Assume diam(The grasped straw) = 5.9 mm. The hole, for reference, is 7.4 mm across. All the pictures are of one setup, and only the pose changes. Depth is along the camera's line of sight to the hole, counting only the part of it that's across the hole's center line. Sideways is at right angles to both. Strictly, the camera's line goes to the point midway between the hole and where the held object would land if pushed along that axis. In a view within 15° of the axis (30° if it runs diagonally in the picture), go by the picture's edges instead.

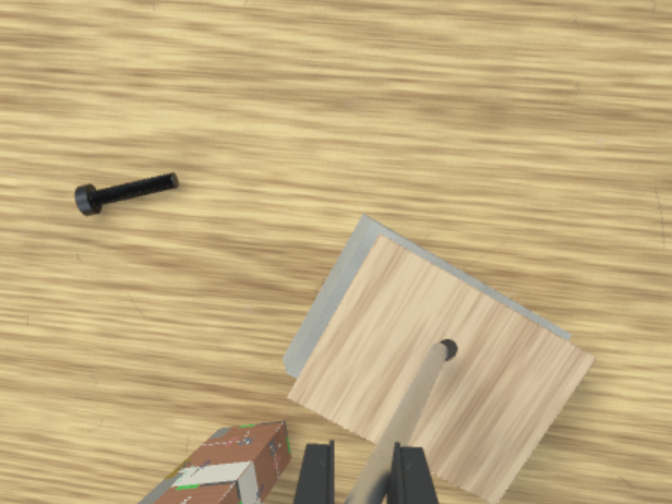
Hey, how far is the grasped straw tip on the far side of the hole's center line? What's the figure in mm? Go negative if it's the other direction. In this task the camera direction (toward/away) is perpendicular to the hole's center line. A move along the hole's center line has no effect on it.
-2.3
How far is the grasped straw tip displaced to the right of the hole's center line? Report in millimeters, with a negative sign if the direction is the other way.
-2.5
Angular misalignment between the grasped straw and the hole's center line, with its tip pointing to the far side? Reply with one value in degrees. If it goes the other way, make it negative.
9

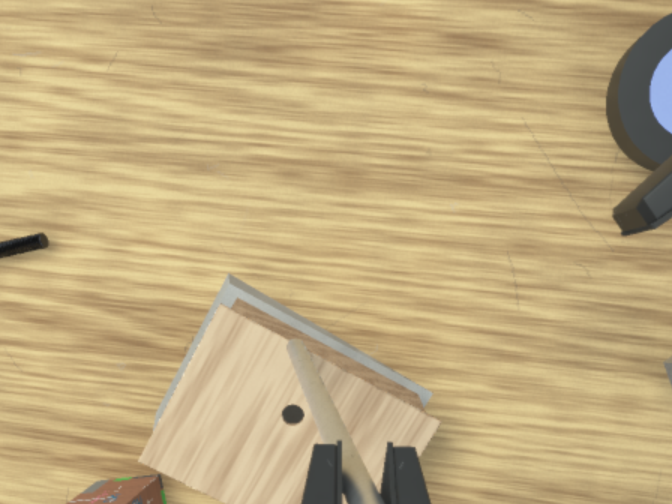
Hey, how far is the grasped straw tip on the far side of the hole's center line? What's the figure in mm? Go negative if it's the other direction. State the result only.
-22.9
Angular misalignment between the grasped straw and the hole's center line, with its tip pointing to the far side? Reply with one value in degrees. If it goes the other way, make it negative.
1

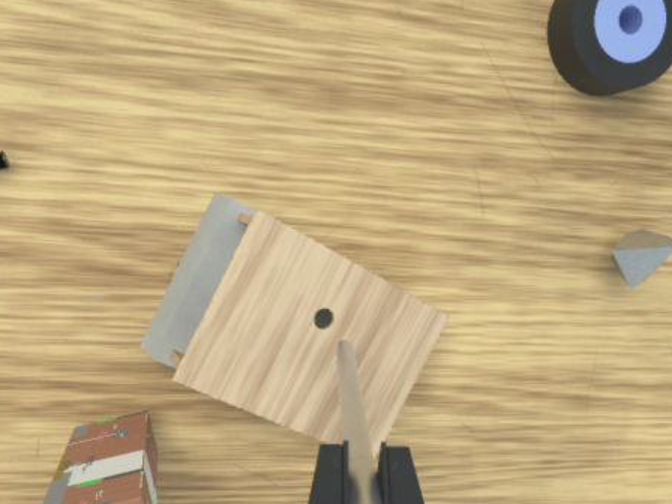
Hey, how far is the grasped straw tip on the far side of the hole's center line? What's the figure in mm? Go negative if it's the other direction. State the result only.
3.5
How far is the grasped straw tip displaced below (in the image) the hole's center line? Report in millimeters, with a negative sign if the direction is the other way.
5.2
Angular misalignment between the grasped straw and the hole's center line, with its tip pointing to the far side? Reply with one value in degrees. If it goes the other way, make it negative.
19

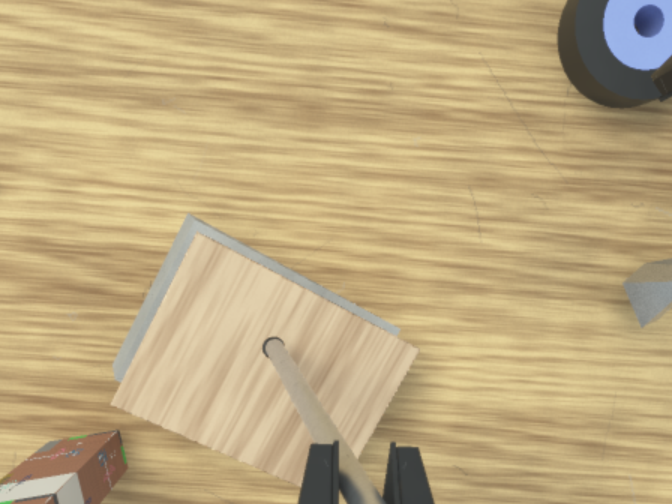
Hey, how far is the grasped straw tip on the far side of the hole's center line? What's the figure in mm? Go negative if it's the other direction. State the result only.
-0.6

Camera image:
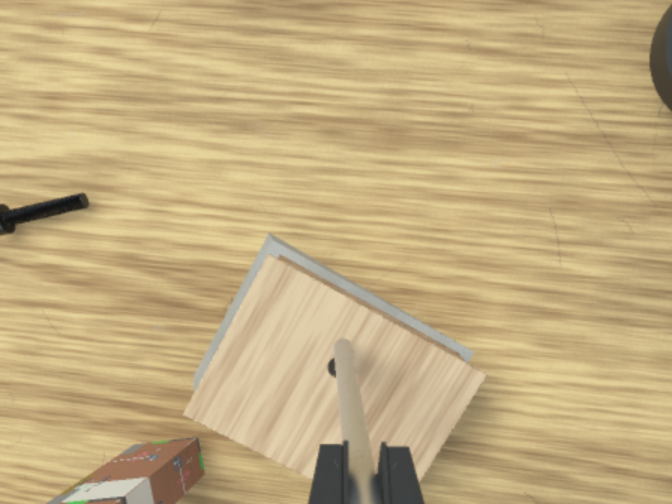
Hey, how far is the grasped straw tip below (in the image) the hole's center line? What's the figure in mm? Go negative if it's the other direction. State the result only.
-7.6
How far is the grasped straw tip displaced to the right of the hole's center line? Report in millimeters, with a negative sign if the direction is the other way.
1.1
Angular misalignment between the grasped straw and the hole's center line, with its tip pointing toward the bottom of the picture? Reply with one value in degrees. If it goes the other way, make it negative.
0

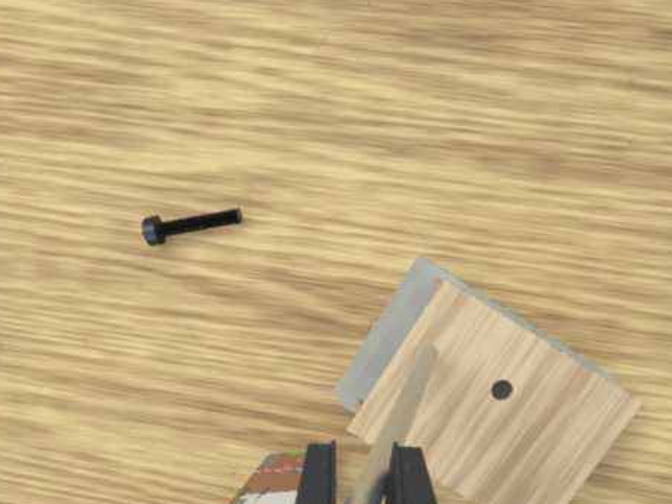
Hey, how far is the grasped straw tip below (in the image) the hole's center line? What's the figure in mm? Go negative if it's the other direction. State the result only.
-15.4
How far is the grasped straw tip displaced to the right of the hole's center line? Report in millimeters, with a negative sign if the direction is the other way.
-26.6
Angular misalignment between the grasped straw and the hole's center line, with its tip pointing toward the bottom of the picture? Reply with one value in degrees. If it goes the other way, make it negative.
1

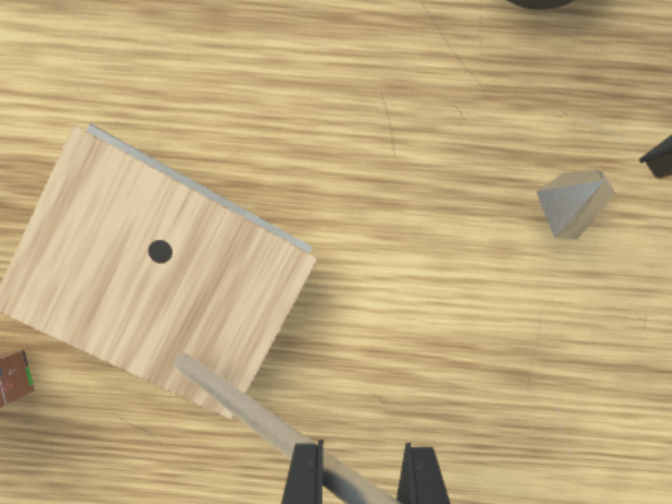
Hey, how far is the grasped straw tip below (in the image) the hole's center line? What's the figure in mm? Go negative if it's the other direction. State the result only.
32.0
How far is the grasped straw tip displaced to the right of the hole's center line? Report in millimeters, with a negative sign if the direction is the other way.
5.8
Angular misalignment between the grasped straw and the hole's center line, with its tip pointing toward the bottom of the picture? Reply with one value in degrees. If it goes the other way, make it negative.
1

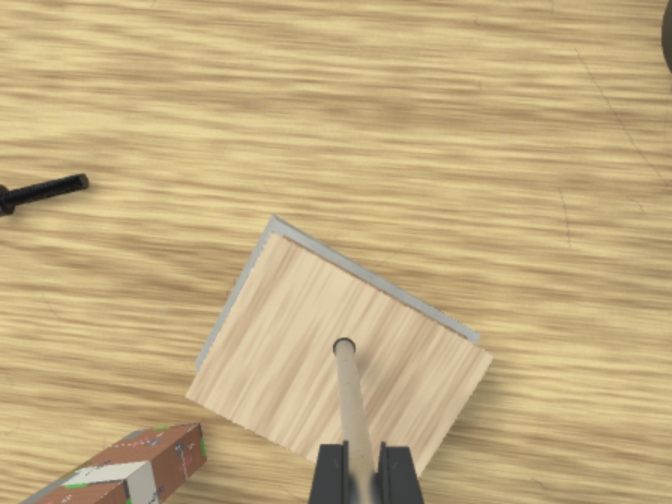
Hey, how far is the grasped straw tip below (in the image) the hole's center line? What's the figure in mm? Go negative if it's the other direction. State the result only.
0.0
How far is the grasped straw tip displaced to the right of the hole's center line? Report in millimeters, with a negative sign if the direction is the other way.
0.0
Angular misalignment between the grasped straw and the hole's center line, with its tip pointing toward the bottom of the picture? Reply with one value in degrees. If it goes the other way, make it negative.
0
